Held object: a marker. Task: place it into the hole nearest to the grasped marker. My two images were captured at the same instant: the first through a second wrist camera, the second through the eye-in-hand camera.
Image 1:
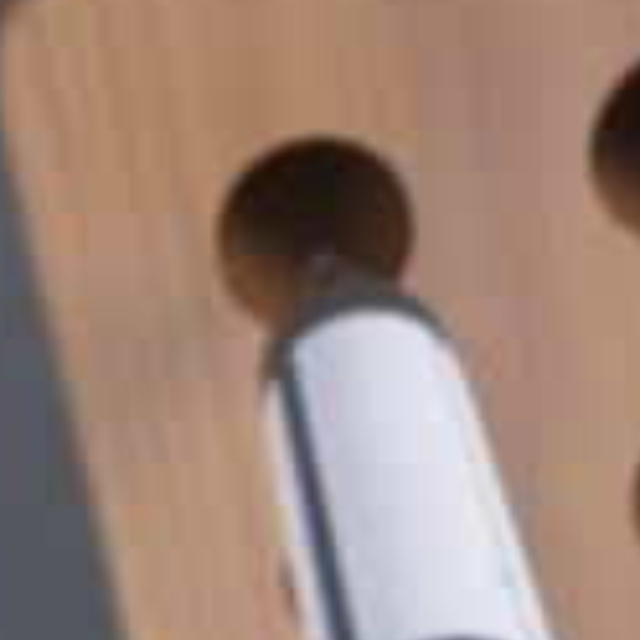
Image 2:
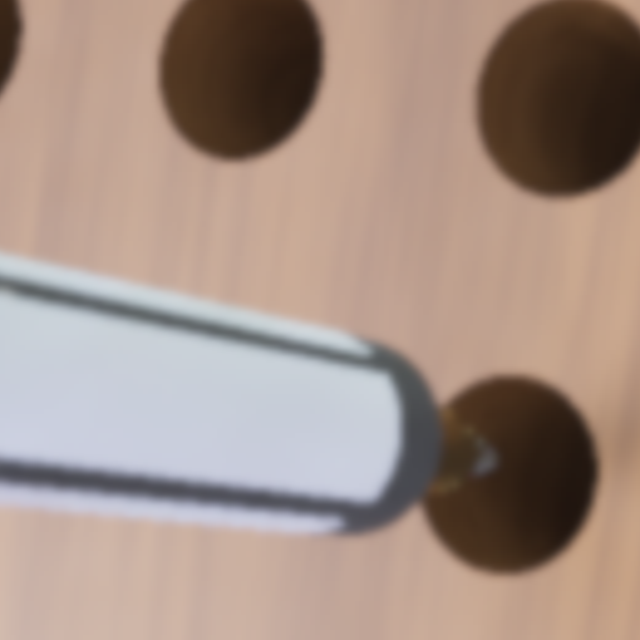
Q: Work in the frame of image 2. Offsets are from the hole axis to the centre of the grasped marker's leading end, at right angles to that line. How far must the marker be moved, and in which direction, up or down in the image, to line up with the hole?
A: 0.8 mm down

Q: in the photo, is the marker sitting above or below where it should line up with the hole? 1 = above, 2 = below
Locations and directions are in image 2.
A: 1

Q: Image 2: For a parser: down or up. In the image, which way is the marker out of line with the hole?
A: up
